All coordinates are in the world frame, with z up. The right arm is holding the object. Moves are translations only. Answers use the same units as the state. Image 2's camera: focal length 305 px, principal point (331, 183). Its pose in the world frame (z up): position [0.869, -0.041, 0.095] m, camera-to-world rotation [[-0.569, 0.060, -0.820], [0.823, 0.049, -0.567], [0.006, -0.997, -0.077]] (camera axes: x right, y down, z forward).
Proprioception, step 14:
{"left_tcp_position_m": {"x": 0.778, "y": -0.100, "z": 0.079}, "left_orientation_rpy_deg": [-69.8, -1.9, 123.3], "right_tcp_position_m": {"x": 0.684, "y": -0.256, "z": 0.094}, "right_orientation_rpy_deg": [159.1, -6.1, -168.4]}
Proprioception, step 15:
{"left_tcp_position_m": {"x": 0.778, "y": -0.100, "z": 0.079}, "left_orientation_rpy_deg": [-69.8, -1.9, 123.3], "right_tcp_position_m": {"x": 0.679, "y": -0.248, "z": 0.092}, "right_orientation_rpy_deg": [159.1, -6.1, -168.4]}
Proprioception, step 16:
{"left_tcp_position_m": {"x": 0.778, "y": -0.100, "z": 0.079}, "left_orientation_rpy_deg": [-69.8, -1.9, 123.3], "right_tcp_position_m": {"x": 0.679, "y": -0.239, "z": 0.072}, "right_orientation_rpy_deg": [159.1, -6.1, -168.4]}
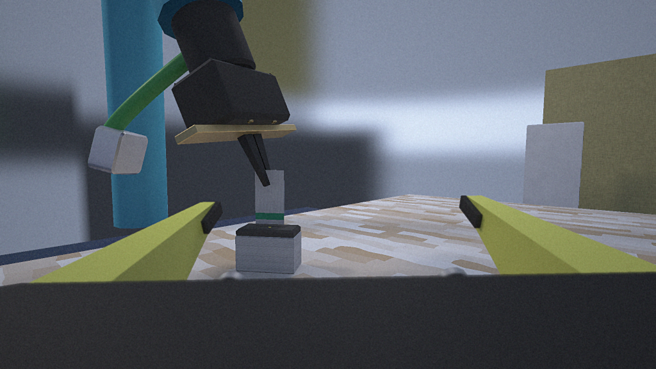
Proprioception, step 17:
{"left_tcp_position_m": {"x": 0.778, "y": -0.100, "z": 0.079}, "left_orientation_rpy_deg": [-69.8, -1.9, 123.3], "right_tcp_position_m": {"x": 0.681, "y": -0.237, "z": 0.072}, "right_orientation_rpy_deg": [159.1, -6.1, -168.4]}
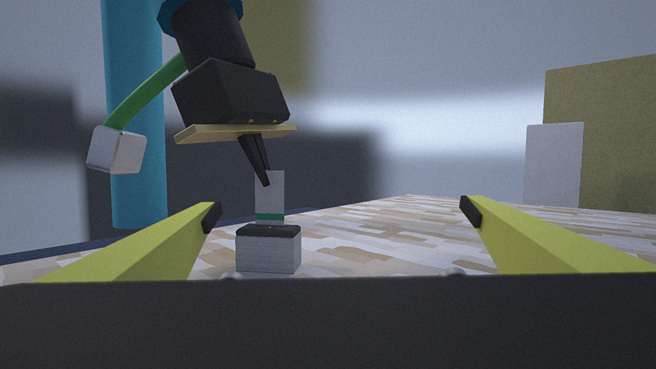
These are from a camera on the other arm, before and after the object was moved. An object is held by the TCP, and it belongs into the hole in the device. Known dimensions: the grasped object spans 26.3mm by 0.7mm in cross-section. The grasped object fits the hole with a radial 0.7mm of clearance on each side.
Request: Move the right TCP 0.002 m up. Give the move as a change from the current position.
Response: {"x": 0.000, "y": 0.000, "z": 0.002}
